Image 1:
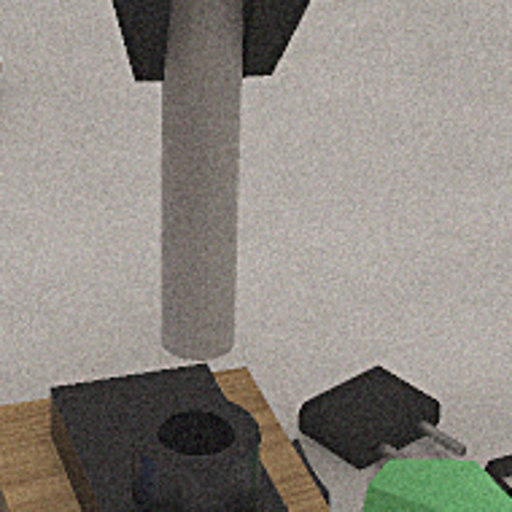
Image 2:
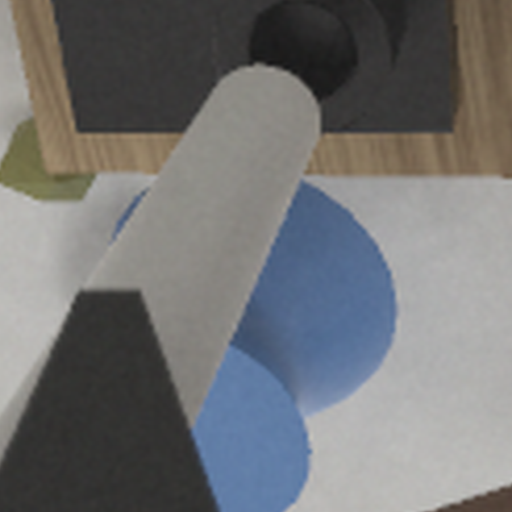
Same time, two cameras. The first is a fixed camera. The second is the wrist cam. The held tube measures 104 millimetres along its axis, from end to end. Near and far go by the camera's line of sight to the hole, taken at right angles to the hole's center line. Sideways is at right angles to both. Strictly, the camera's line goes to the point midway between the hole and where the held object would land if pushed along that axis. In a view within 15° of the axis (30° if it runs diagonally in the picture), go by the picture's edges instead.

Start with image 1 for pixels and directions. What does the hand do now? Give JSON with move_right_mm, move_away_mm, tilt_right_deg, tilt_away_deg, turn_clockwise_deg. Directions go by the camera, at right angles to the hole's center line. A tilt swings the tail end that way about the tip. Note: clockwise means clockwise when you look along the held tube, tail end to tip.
{"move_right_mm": 0.0, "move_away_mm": 0.0, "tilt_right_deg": 0, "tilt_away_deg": 0, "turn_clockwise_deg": 0}
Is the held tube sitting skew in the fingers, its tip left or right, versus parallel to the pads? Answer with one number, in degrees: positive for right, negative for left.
0
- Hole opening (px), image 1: x=196, y=430
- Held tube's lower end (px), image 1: x=197, y=339
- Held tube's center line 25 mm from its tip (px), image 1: x=198, y=259
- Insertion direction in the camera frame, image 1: [0.01, 0.88, 0.48]
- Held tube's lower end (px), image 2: x=263, y=118
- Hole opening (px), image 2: x=299, y=54
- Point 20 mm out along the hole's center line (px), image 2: x=276, y=96
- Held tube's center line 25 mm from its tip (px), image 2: x=227, y=186
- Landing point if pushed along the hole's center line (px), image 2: x=299, y=54
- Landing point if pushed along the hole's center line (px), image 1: x=196, y=430
